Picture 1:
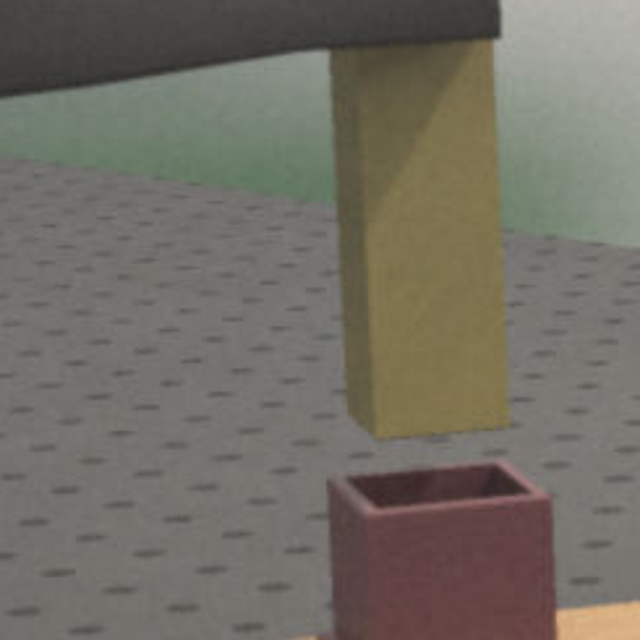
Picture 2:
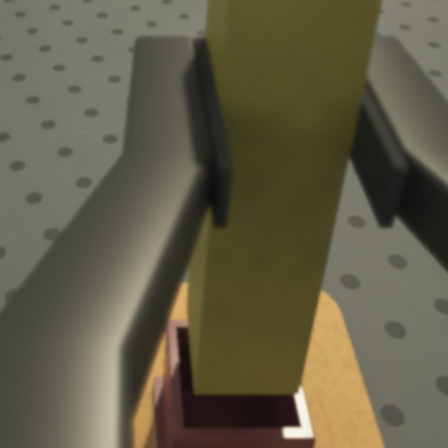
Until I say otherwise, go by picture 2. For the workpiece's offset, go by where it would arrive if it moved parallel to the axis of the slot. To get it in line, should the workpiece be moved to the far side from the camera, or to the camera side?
To the far side from the camera, 1 mm.

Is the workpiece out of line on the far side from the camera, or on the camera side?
On the camera side, 1 mm.
